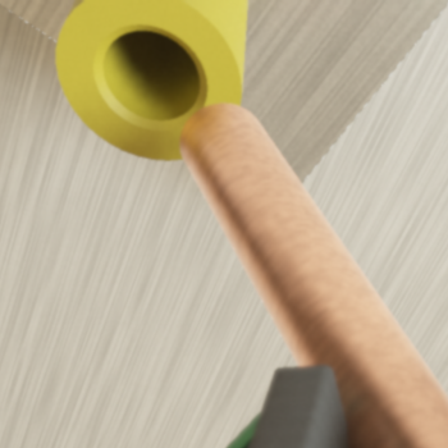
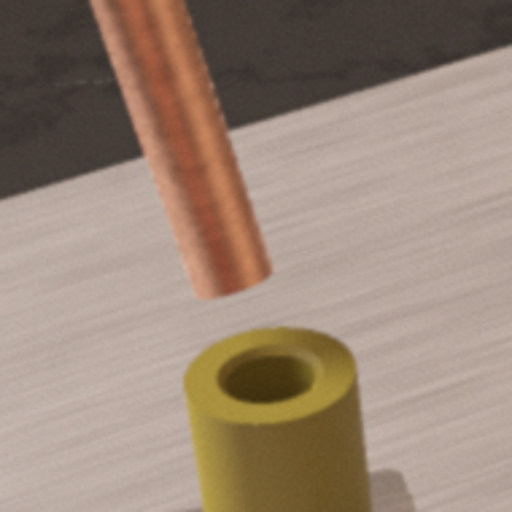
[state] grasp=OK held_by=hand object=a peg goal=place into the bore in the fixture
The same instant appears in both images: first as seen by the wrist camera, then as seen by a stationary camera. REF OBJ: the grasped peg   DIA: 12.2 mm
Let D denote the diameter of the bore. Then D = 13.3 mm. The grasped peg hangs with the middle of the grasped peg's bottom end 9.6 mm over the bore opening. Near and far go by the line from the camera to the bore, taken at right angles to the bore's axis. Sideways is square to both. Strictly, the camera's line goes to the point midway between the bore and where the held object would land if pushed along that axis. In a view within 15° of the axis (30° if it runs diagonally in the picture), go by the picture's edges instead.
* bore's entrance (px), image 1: (151, 79)
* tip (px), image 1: (223, 144)
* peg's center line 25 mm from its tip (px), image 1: (278, 233)
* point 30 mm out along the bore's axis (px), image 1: (128, 173)
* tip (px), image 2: (234, 281)
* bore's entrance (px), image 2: (269, 373)
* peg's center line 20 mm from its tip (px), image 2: (189, 151)
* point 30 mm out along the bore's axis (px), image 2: (244, 190)
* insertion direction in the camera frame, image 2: [0.07, 0.77, 0.64]
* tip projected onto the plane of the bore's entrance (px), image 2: (242, 338)
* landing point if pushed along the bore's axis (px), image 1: (225, 116)
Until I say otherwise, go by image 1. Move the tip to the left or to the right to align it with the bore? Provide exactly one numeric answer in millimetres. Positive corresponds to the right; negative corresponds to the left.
-11
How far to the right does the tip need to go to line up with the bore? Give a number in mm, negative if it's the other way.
-11
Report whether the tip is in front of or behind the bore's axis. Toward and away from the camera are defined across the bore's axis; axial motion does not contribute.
behind
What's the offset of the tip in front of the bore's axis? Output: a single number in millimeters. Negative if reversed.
-2
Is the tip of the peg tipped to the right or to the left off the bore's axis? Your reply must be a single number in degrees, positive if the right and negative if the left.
-18
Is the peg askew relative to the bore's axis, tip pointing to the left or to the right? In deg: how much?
18 degrees left
